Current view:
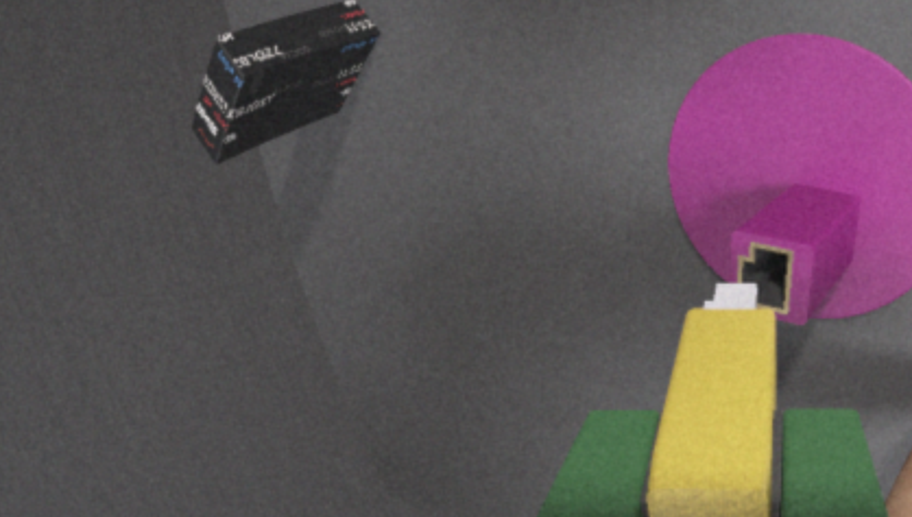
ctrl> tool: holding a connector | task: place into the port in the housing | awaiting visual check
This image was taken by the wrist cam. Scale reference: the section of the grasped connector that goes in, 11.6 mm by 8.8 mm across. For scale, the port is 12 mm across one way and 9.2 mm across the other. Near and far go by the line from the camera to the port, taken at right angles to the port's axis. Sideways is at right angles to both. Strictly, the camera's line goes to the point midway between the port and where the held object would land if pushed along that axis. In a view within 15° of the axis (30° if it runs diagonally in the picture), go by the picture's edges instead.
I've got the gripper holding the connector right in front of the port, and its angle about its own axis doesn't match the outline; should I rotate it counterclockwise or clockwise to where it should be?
Rotate it 5° clockwise.
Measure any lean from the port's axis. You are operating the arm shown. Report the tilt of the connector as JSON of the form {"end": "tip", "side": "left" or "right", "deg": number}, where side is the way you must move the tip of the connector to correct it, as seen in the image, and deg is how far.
{"end": "tip", "side": "right", "deg": 16}
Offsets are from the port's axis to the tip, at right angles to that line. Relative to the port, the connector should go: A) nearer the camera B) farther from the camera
B
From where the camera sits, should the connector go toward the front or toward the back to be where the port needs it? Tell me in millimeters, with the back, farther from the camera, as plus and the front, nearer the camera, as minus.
+1.3 mm
